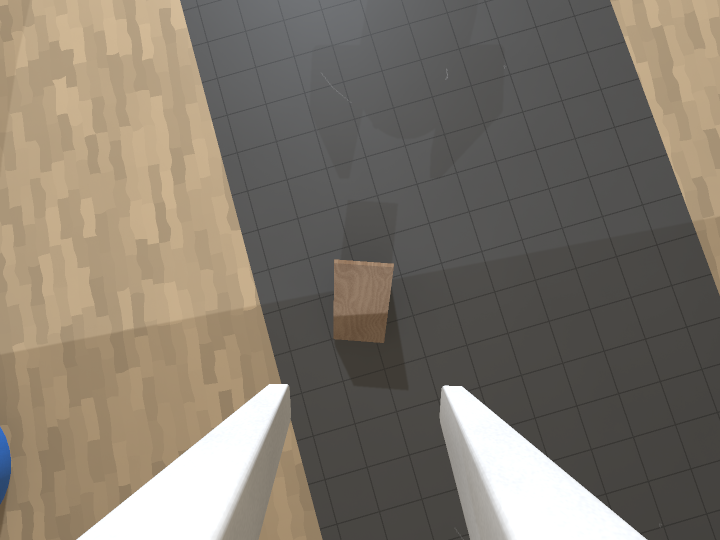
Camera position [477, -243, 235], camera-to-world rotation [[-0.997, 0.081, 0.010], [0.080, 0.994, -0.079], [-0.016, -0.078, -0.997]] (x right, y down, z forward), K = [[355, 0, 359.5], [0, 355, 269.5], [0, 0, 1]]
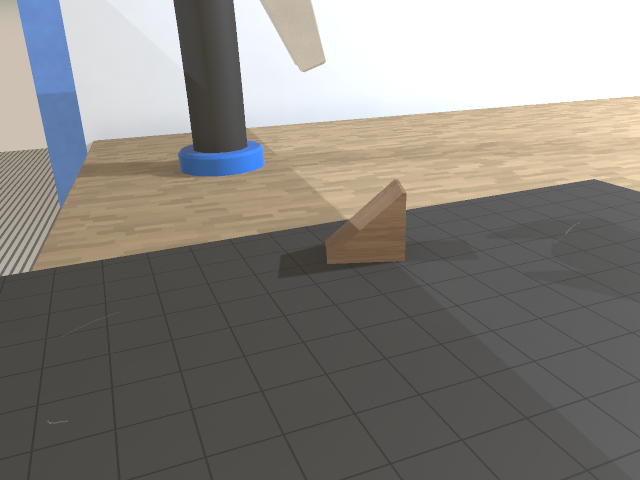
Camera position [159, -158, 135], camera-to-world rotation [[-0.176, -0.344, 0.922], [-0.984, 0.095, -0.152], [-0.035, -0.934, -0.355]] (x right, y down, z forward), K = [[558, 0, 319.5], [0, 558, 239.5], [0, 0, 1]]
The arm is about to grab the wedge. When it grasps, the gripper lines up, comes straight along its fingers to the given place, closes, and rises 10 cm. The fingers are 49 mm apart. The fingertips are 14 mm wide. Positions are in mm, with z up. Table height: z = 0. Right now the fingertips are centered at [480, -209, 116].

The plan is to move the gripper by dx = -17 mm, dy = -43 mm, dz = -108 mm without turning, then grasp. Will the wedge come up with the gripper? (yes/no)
no

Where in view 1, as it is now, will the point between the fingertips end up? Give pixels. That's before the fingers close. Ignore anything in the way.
[386, 280]
